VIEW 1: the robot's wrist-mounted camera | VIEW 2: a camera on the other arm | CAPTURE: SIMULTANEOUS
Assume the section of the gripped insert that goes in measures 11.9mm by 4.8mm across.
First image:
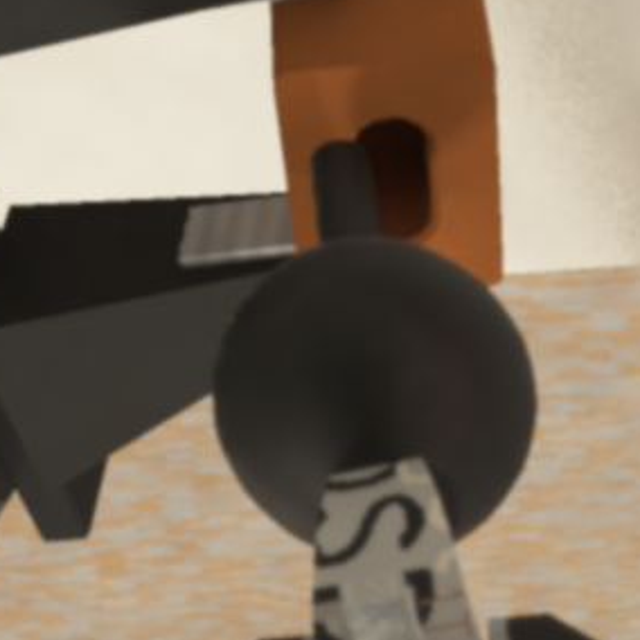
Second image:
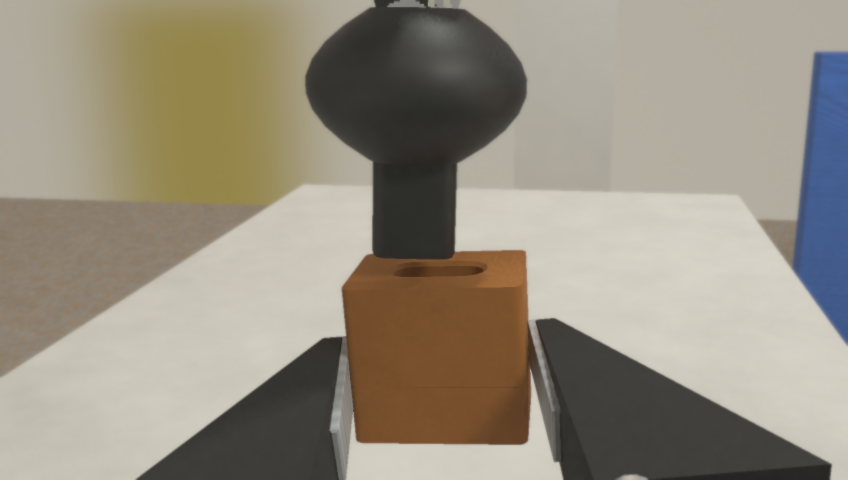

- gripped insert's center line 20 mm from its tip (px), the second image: [415, 115]
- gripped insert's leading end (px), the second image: [413, 255]
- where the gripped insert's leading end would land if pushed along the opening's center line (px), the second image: [415, 277]
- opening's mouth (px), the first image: [393, 185]
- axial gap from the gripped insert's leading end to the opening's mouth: 3 mm
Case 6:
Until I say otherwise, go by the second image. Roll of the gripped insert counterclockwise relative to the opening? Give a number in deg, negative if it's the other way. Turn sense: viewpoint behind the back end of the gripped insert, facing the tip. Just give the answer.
7
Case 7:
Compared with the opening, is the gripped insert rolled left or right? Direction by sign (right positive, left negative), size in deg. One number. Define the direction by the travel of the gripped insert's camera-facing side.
7
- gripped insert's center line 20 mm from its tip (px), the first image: [370, 364]
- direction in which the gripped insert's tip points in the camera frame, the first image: [-0.09, -0.77, 0.64]
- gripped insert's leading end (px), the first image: [347, 189]
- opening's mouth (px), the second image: [437, 268]
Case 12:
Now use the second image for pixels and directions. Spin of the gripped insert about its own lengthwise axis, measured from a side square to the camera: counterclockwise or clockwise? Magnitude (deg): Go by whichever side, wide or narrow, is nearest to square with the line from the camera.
2 degrees clockwise
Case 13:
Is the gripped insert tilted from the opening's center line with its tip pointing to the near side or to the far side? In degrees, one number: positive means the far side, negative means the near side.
-1
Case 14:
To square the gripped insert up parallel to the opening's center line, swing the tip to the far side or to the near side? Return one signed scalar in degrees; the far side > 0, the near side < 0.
1
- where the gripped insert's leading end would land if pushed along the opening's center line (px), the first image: [345, 164]
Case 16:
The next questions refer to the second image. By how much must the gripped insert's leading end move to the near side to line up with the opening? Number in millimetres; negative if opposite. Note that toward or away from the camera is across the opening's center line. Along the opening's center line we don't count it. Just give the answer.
-3
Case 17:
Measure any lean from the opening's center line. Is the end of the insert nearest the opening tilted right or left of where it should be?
left
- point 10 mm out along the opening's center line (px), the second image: [433, 203]
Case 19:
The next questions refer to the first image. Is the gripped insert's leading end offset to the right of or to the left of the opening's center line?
left
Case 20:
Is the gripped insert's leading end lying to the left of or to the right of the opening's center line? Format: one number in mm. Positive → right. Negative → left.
-4
